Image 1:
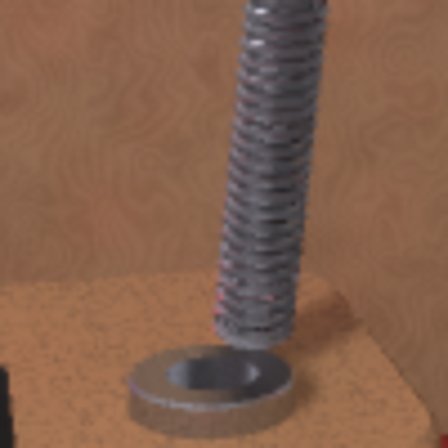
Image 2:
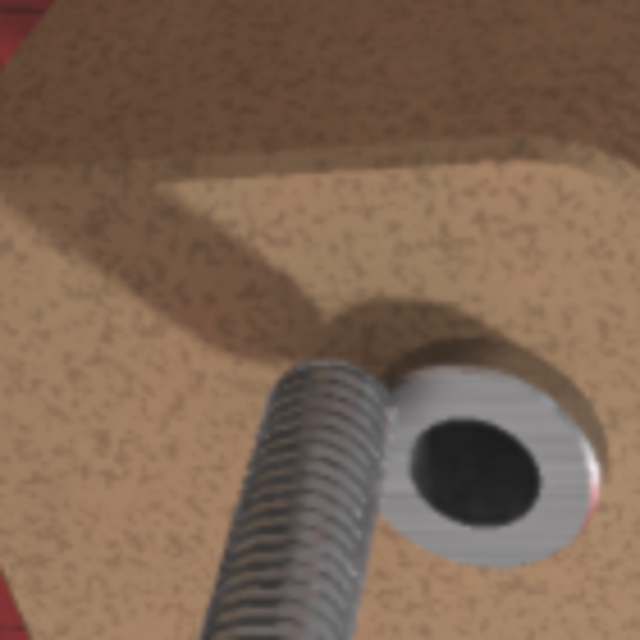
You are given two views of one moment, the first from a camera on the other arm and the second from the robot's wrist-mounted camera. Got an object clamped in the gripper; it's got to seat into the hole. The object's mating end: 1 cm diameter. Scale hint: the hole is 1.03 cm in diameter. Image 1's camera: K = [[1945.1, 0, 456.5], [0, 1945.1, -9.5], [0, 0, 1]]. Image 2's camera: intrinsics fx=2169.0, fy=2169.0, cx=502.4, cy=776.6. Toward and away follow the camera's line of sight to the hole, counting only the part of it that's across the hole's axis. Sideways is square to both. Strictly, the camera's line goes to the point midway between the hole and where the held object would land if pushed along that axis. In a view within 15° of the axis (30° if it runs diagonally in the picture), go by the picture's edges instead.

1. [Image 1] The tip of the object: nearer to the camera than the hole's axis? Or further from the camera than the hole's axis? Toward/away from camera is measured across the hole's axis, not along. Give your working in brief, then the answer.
Image 1: tip at [252, 330], hole at [211, 373]
Image 2: tip at [331, 413], hole at [474, 474]
Let g be the gap along the axis, d the offset away from image 1's camera, and s the offset to the right in image 1
s ≈ 4.6 mm
In image 1 it looks 5.0 mm out along the axis: 0.93 g + 0.37 d = 5.0
In image 2 it looks -11.5 mm across the axis (right is positive): -0.96 d - 0.28 s = -11.5
Solving: g = 1.1 mm, d = 10.6 mm
So: further
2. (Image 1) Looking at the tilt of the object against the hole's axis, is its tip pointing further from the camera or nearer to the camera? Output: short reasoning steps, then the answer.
If it were straight, the object would be seen about 69° from end-on
It's seen about 61° from end-on
Its back end leans 69 - 61 = 8° nearer to the camera, so its tip points further from the camera
So: further
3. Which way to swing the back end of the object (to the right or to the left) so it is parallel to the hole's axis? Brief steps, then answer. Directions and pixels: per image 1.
Tip at [252, 330]
30 mm back along its center line: [276, 97]
If it were straight, that would be at [255, 84]
The difference has a component of 21.3 px to the right
At about 8.72 px/mm, that's 21.3 / 8.72 = 2.4 mm
Its back end leans asin(2.4 / 30) = 5° that way, so its tip points to the left
So: left
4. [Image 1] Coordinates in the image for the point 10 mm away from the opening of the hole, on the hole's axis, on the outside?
[212, 289]
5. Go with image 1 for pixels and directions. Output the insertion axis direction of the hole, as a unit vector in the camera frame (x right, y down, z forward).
[-0.03, 0.98, 0.18]
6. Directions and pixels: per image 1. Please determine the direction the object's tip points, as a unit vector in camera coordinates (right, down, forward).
[-0.13, 0.94, 0.32]
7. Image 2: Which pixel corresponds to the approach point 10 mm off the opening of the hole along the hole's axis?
[442, 558]
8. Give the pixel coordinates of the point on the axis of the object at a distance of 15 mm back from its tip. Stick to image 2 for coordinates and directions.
[303, 529]
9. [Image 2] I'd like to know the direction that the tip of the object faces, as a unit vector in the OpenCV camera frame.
[0.07, -0.66, 0.75]
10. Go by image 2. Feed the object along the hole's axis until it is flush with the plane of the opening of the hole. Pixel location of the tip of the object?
[336, 404]
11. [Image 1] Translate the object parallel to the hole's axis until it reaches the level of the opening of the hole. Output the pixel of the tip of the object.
[252, 339]
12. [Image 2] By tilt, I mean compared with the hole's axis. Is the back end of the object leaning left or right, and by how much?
Right, 7°
